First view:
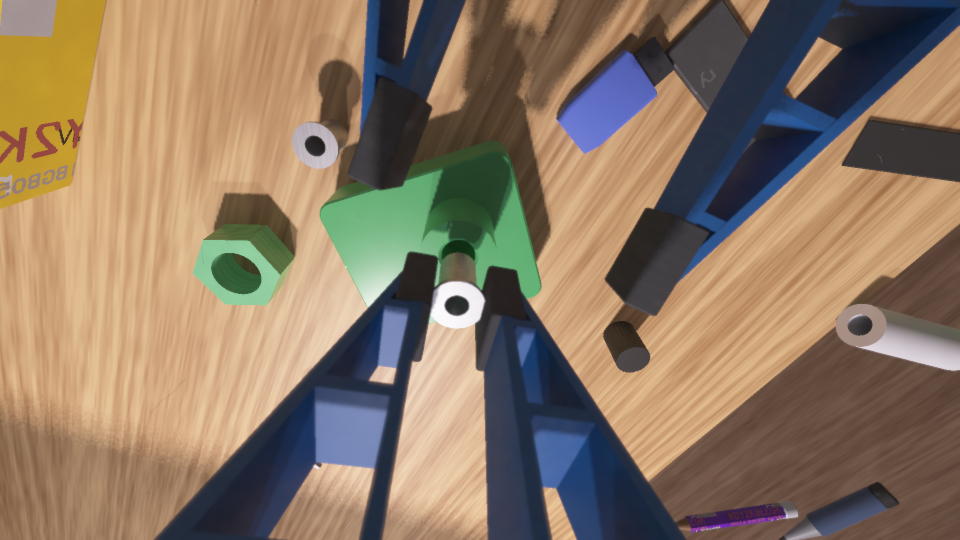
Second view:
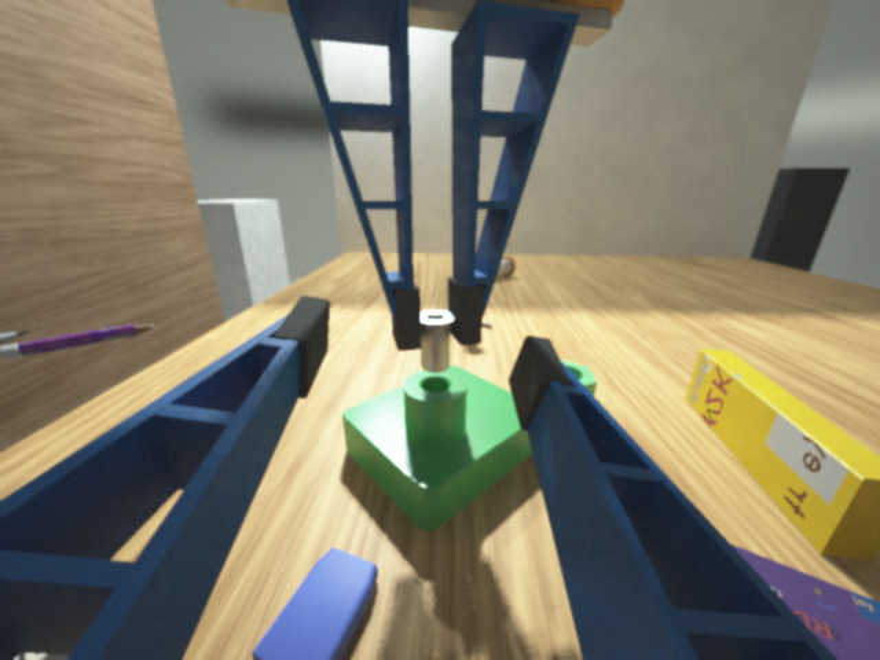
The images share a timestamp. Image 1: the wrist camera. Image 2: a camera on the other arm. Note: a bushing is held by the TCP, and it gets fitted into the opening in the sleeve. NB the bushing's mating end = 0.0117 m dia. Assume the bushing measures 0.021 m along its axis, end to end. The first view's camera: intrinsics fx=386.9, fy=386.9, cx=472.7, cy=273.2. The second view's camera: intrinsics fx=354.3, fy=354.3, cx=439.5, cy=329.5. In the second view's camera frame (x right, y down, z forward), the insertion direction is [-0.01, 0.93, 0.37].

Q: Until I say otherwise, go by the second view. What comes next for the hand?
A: It's lined up and straight, so push it straight in.
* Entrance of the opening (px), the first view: (458, 256)
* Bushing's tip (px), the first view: (458, 268)
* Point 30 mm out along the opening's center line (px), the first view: (456, 306)
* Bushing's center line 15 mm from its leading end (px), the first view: (457, 293)
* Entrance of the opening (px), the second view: (435, 383)
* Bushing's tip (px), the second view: (435, 366)
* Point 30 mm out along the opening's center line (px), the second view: (435, 316)
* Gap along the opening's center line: 8.2 mm
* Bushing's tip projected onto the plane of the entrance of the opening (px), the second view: (435, 383)
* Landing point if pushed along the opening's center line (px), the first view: (458, 257)
